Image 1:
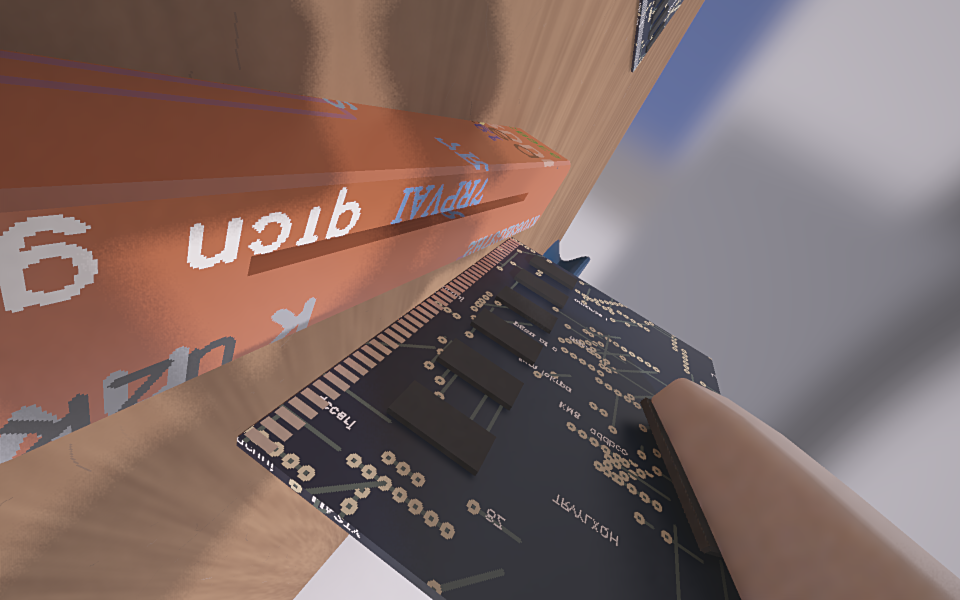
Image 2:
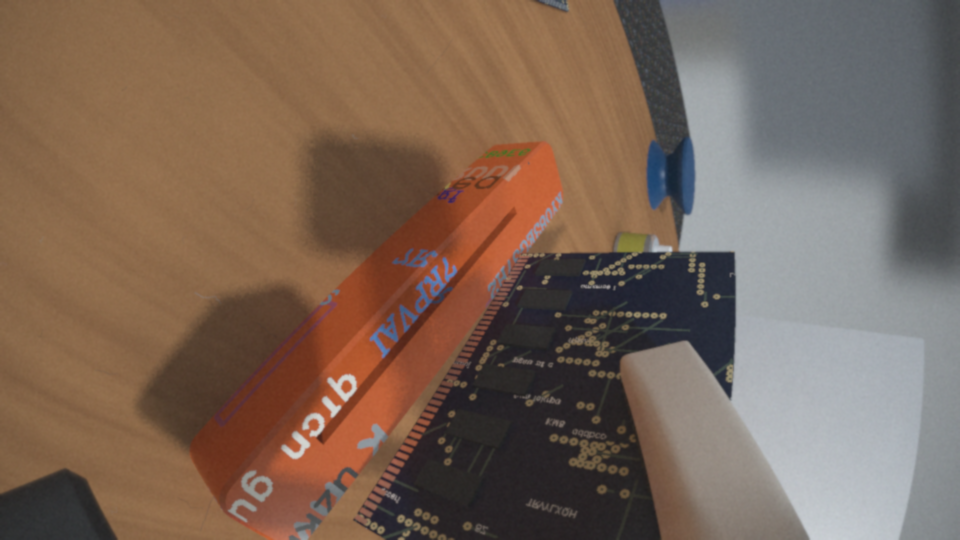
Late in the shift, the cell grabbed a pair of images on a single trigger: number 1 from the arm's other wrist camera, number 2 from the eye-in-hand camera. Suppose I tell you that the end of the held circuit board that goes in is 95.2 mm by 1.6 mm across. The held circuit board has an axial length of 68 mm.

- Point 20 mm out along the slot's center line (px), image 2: (494, 316)
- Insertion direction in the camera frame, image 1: [-0.77, -0.61, 0.19]
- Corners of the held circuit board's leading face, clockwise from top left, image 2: (517, 257), (519, 261), (361, 513), (357, 511)
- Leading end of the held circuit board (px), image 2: (453, 365)
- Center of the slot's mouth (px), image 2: (435, 304)
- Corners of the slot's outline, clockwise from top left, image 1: (258, 254), (527, 192), (522, 201), (254, 274)
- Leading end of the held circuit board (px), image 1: (439, 290)
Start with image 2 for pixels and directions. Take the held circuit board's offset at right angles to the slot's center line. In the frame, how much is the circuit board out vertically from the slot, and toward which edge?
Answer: 14.8 mm, toward the bottom edge
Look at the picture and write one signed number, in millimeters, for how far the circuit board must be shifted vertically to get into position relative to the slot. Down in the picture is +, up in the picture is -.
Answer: -14.8 mm
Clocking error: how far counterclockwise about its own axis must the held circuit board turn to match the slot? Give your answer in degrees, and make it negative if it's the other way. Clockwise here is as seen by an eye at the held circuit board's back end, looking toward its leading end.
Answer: 0
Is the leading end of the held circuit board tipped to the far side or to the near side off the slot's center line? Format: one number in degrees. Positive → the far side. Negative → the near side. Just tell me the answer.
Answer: -1
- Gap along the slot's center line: 9.9 mm
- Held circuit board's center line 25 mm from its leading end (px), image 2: (539, 379)
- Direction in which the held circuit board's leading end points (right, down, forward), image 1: [-0.83, -0.54, 0.14]
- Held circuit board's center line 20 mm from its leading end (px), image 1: (520, 342)
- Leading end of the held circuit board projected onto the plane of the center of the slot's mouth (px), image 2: (426, 356)
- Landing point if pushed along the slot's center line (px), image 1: (404, 262)
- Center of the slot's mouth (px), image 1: (450, 215)
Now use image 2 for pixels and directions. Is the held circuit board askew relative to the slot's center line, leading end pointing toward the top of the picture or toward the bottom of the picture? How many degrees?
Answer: Down, 6°
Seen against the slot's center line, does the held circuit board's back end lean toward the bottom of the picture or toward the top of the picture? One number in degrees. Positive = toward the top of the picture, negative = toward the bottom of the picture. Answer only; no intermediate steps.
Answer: 6
